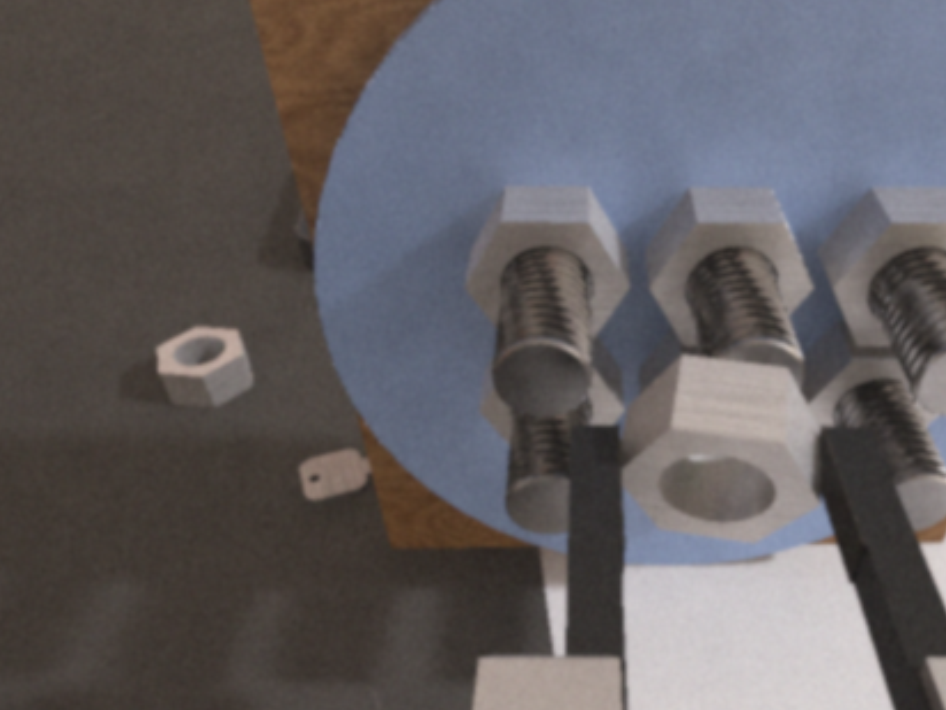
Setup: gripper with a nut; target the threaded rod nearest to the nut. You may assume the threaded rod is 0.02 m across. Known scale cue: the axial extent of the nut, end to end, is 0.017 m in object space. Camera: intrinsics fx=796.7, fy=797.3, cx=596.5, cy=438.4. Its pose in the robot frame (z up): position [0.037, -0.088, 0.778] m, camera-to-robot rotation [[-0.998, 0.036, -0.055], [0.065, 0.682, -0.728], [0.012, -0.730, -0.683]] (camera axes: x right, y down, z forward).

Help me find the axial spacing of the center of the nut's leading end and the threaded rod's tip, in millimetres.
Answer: 5.9
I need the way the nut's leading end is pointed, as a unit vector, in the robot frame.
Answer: [-0.23, -0.96, 0.16]
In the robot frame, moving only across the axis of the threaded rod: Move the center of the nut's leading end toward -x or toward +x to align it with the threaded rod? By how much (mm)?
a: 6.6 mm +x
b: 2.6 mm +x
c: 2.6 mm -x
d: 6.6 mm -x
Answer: d
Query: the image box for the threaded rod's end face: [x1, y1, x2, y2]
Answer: [709, 344, 802, 416]
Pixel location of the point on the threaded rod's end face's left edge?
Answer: (709, 392)
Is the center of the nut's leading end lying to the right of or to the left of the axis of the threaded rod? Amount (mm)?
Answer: 7.5 mm left
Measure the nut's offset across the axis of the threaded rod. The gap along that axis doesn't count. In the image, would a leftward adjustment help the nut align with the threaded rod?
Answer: No
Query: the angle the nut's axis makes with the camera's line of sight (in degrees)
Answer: 50
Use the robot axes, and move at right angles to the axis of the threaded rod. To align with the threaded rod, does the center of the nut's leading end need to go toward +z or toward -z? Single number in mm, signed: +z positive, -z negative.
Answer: 4.0
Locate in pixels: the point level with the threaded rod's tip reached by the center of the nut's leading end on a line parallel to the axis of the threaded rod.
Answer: (719, 397)
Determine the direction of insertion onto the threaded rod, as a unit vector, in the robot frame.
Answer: [-0.05, -1.00, 0.00]
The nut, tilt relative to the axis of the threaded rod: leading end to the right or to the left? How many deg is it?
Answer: 13° right
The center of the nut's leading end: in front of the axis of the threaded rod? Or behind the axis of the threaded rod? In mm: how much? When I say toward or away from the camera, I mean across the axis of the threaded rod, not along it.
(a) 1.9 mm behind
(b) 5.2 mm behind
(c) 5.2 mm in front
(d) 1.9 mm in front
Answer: a
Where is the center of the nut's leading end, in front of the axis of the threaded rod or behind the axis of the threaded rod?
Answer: behind
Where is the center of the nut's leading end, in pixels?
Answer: (723, 417)
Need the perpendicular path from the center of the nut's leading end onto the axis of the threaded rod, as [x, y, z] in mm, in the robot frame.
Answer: [-6.6, 0.3, 4.0]
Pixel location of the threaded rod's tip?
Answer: (755, 381)
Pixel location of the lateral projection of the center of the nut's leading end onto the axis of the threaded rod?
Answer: (760, 401)
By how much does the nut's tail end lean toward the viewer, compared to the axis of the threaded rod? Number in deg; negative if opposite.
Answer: -6
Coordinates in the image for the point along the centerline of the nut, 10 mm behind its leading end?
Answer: (719, 459)
